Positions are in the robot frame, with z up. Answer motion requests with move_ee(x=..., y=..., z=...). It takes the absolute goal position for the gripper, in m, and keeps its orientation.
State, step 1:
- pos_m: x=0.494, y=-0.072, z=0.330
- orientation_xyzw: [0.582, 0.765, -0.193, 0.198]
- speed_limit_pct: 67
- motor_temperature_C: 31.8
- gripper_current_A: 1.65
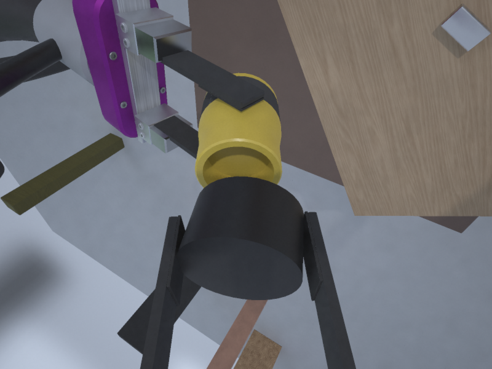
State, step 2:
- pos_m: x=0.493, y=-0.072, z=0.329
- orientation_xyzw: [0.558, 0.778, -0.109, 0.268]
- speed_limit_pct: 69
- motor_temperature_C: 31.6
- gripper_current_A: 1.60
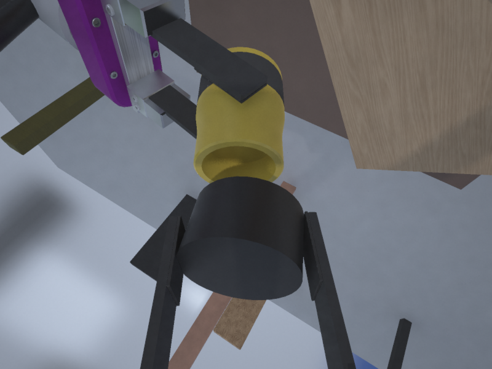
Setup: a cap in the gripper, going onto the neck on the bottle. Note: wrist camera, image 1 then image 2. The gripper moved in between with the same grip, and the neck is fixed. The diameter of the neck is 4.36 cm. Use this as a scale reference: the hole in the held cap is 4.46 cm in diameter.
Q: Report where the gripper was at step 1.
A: x=0.494, y=-0.072, z=0.330

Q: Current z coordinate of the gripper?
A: 0.329 m
